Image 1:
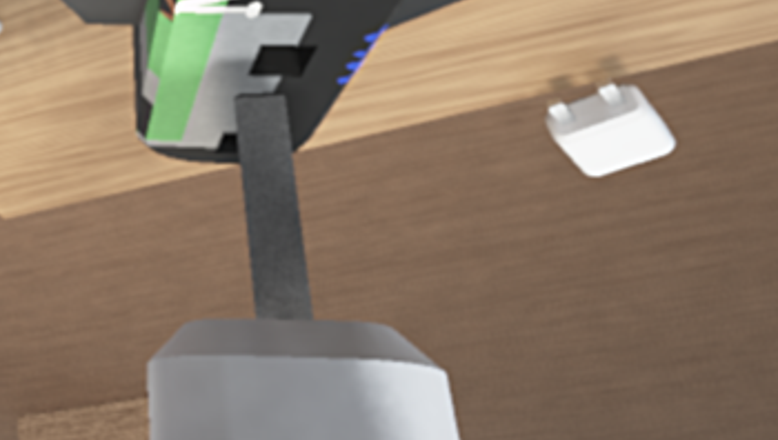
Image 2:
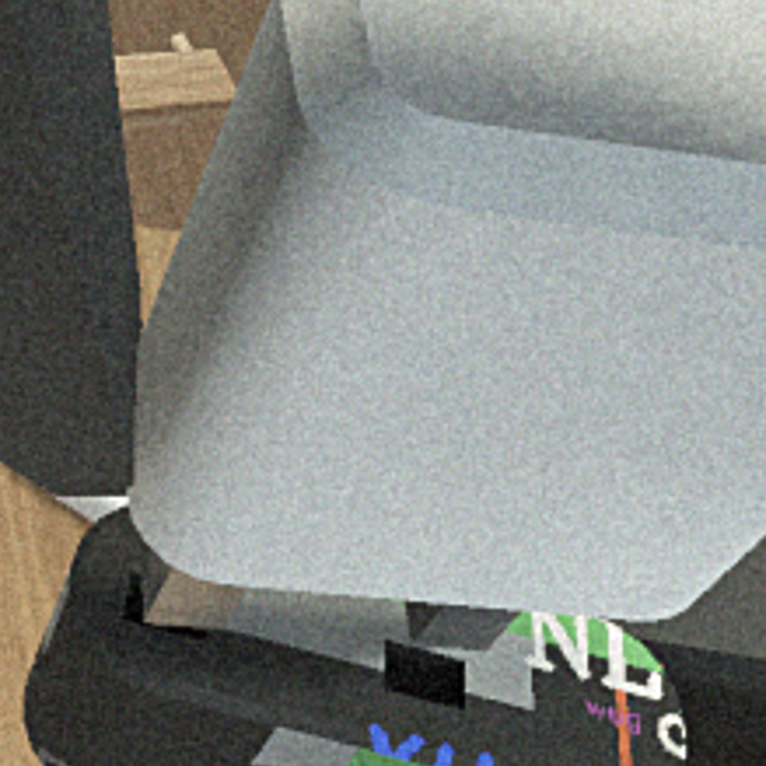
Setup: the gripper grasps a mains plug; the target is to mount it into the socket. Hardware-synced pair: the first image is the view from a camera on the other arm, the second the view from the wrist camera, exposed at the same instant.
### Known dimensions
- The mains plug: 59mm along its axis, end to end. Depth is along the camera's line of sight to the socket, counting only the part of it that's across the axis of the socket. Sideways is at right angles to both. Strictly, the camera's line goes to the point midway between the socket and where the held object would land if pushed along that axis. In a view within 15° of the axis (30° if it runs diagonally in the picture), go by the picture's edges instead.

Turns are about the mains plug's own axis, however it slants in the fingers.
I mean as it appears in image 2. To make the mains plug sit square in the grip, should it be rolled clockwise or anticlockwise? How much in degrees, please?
clockwise, 5°
